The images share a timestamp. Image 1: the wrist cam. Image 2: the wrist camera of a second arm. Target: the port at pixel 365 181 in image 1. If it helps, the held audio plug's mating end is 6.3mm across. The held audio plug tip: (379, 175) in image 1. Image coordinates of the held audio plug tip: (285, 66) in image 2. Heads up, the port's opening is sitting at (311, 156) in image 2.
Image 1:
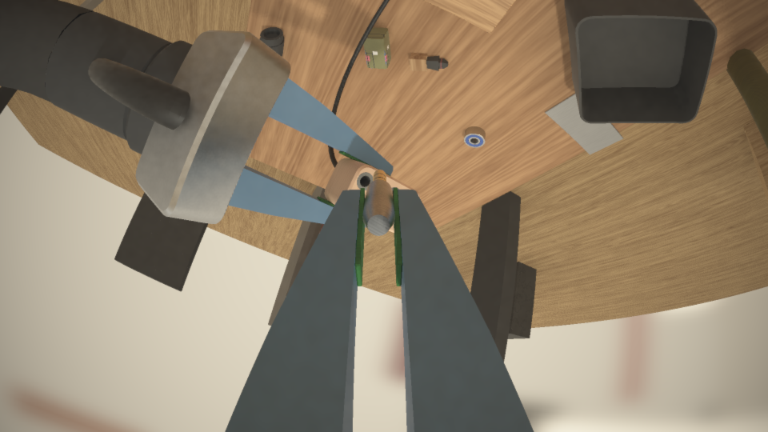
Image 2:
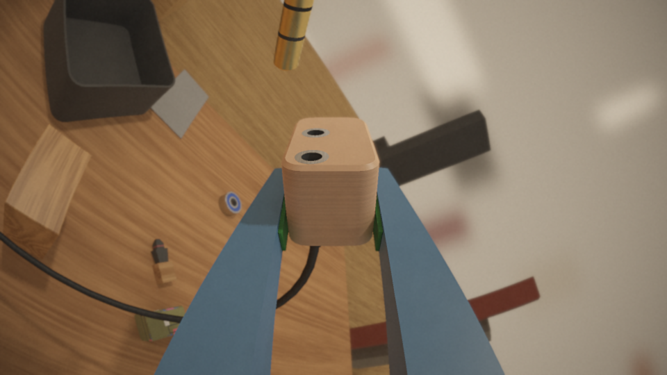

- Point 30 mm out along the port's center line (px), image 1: (391, 193)
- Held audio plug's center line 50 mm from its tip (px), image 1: (379, 207)
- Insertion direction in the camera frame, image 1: [-0.50, -0.29, 0.82]
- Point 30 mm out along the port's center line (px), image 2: (308, 61)
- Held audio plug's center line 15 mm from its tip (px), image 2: (296, 12)
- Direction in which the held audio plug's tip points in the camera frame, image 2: [-0.26, 0.54, 0.80]
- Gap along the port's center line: 30.1 mm
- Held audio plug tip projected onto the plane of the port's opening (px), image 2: (291, 172)
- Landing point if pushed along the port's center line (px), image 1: (353, 165)
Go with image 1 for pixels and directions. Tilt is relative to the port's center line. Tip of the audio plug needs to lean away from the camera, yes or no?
No
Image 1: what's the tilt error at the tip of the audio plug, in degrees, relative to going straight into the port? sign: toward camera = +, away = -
-27°
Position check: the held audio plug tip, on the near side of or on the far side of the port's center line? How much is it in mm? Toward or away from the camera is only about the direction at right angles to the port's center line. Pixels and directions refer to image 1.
Near side, 10.7 mm
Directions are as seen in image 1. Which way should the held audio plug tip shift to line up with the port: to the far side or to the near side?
Far side
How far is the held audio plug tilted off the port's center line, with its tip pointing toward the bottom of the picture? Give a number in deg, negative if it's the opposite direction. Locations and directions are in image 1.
-13
